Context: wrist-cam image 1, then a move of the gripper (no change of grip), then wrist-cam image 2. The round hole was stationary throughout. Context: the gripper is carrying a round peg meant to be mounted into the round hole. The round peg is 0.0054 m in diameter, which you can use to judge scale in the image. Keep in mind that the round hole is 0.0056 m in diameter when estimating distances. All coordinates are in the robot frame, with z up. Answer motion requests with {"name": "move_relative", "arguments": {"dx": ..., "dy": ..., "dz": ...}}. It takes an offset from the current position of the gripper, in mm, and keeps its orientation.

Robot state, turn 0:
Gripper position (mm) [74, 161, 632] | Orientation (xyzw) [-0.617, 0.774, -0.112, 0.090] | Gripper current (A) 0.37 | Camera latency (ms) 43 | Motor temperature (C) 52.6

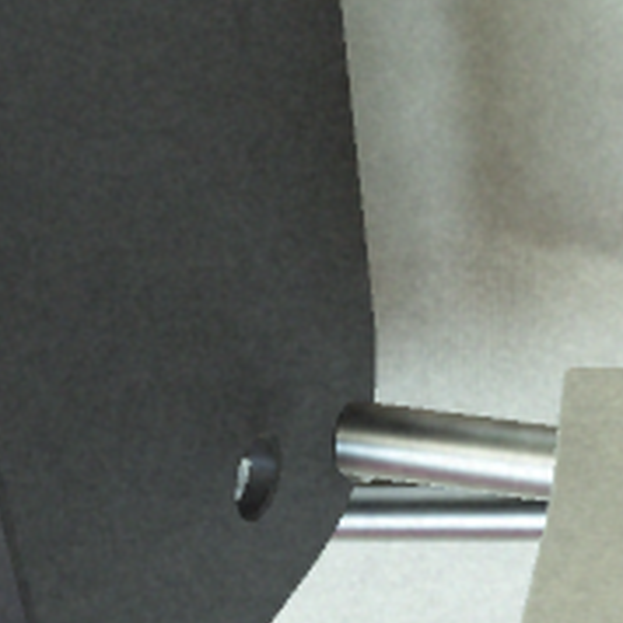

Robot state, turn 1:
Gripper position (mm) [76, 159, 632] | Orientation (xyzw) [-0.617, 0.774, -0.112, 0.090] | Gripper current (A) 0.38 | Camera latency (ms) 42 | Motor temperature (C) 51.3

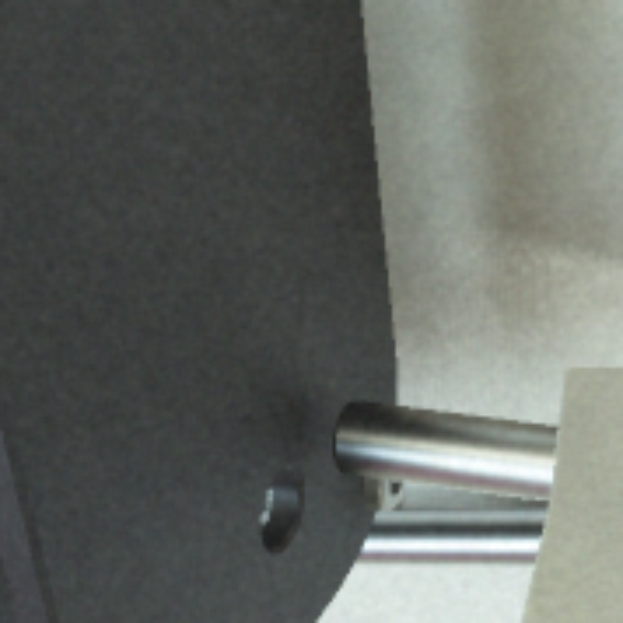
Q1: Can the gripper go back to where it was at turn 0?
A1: {"name": "move_relative", "arguments": {"dx": -2, "dy": 2, "dz": 0}}
